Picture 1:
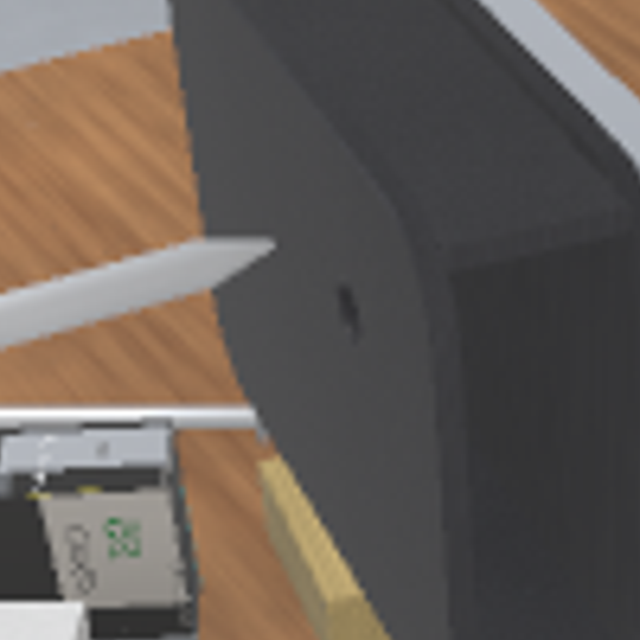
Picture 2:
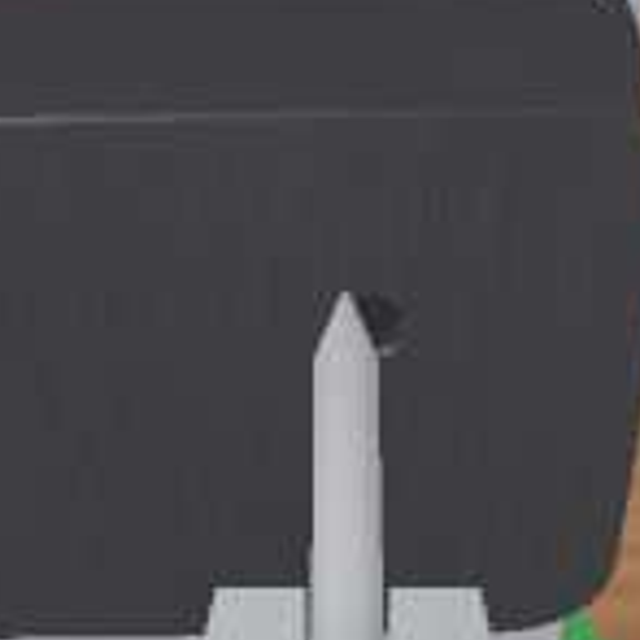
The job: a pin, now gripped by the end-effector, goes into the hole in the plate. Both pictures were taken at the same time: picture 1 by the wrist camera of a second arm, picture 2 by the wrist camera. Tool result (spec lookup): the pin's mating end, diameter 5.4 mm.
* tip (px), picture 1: (273, 244)
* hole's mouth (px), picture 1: (349, 313)
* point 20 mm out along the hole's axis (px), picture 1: (180, 353)
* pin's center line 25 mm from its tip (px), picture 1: (53, 306)
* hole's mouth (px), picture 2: (371, 325)
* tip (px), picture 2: (345, 295)
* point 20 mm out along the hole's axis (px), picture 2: (374, 474)
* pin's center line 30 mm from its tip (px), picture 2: (347, 564)
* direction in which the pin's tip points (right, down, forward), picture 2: [-0.01, -0.82, 0.57]
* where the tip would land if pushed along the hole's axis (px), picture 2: (345, 244)
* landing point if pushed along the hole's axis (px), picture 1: (335, 231)
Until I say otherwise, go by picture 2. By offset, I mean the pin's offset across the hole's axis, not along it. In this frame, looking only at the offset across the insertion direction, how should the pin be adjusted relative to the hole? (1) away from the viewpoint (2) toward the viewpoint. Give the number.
1
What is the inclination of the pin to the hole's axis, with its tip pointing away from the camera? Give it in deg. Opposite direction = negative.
-4
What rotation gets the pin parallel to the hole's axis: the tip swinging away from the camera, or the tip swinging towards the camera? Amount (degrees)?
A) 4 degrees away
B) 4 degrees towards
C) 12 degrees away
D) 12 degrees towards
A
